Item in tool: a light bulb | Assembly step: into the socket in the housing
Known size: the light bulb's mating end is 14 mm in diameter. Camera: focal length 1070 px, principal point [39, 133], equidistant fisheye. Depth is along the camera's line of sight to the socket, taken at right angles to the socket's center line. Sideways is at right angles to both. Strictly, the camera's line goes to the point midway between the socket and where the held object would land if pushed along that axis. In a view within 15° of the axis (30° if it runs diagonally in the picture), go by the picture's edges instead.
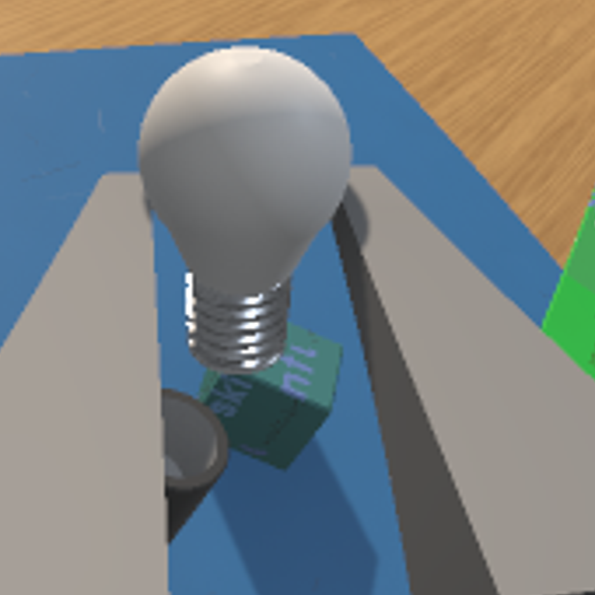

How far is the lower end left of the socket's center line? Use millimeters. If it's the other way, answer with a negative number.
-1

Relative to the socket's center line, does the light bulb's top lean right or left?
Left

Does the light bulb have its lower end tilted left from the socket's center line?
No

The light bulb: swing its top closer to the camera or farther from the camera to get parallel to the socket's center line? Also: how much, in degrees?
Closer, 1°

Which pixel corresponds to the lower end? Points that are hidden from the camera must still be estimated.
[236, 344]

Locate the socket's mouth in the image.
[172, 436]

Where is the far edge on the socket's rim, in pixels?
[192, 406]

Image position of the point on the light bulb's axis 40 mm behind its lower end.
[246, 81]

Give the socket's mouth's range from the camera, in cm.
16.6 cm

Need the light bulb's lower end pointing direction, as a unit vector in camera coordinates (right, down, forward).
[0.07, 0.88, 0.48]

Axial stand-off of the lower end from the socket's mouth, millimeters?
24 mm

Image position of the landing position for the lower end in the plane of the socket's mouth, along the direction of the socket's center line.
[177, 438]

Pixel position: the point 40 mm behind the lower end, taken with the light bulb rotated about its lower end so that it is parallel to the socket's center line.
[364, 128]
